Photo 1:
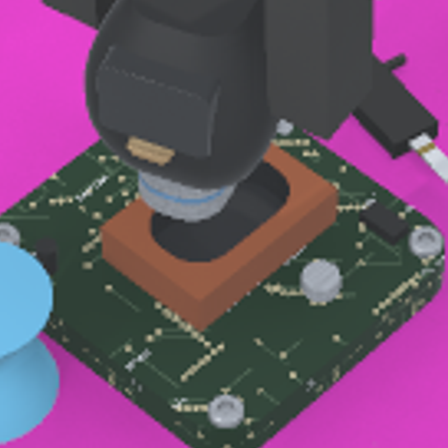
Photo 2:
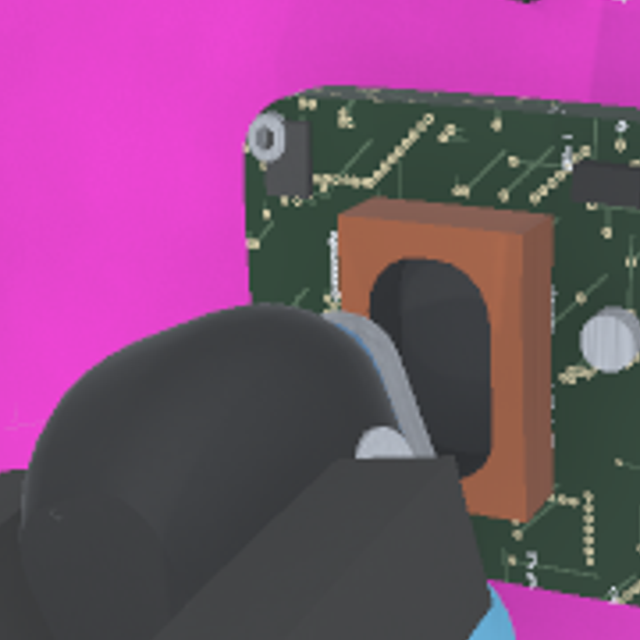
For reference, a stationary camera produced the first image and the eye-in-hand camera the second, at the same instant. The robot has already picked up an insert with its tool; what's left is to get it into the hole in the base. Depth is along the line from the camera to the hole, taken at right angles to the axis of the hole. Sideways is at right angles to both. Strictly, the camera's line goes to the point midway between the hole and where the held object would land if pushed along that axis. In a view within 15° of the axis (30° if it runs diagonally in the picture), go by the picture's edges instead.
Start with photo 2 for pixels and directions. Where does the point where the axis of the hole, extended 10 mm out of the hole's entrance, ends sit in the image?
(392, 402)
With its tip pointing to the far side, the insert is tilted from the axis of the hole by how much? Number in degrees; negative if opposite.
1
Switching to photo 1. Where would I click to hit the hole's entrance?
(219, 207)
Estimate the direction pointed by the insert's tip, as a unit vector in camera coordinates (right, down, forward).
[-0.03, 0.71, 0.70]
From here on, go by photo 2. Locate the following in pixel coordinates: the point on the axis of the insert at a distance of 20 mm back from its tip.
(276, 496)
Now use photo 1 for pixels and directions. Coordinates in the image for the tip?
(199, 165)
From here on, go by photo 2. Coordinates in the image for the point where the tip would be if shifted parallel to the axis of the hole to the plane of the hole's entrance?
(412, 388)
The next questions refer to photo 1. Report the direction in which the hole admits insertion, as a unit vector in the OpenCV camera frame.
[-0.01, 0.70, 0.72]
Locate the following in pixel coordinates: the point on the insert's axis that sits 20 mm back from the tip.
(200, 91)
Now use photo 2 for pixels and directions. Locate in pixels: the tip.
(365, 426)
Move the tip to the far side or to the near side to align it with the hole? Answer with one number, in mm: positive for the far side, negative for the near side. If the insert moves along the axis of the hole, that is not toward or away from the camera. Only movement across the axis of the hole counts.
-3.8
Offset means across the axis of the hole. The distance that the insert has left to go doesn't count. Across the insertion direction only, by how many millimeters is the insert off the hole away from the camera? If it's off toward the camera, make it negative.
+3.8 mm
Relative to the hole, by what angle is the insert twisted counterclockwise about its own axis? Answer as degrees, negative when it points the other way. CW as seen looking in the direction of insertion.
21
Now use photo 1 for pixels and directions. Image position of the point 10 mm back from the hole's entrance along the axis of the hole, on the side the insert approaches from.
(219, 173)
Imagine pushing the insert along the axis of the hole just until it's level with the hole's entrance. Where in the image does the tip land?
(200, 207)
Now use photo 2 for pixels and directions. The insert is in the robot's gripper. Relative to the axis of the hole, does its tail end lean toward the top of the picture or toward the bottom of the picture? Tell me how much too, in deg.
1 degree up
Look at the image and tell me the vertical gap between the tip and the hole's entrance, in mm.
12.2
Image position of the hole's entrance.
(430, 372)
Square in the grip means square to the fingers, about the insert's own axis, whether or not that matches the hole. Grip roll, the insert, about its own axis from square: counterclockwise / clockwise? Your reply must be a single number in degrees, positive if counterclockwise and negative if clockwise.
10
